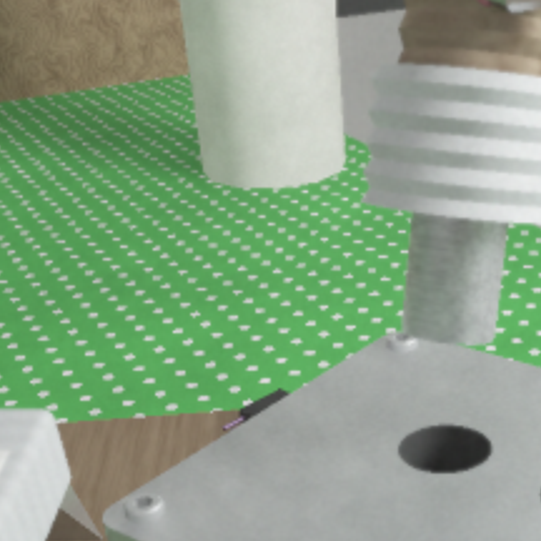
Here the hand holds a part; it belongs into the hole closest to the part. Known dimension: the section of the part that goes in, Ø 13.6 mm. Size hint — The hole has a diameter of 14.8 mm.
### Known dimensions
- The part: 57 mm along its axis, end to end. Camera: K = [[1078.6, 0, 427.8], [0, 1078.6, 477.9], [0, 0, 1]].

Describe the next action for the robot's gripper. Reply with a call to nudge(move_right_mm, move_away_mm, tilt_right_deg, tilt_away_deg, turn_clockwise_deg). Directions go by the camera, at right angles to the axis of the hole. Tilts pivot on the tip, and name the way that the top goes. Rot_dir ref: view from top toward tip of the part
nudge(-0.7, 2.3, -7, -15, 0)
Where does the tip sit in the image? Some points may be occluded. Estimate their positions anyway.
(447, 335)
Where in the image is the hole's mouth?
(445, 448)
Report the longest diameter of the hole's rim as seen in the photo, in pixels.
94
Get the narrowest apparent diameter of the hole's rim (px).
49
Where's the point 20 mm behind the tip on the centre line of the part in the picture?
(462, 194)
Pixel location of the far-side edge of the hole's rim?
(444, 424)
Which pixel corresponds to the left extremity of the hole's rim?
(398, 449)
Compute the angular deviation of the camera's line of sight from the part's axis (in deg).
80
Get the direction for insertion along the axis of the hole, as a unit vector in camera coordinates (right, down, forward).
[0.03, 0.84, 0.54]
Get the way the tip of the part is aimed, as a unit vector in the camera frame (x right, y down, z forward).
[-0.10, 0.95, 0.30]
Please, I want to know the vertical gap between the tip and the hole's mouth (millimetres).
20
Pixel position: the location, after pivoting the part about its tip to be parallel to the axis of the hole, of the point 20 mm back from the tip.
(444, 200)
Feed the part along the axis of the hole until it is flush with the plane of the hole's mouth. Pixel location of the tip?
(449, 456)
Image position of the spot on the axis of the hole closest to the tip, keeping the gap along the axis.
(442, 329)
